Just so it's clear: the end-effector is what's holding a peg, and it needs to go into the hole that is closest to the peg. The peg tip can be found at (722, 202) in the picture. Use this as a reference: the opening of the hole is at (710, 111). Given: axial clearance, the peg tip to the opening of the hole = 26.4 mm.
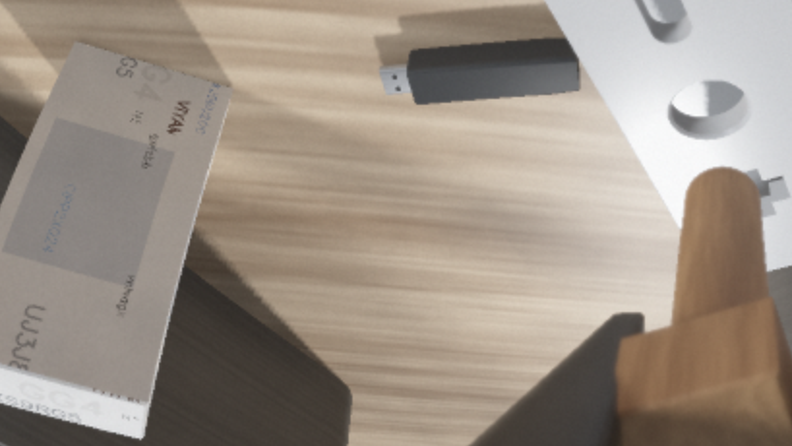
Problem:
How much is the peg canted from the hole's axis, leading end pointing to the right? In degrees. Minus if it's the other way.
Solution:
3

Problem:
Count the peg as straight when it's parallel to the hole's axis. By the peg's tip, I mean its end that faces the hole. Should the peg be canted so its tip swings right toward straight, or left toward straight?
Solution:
Left

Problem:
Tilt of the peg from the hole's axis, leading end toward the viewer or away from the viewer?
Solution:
away

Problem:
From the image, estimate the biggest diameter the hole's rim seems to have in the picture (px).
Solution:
78 px

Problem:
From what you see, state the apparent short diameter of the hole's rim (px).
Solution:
54 px

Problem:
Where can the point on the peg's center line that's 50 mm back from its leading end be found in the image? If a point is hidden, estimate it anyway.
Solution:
(720, 372)

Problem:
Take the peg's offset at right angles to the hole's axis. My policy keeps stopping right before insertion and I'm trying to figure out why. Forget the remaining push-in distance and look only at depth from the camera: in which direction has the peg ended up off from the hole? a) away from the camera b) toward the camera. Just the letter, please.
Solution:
b

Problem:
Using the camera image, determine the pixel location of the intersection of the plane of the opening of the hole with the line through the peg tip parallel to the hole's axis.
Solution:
(706, 87)
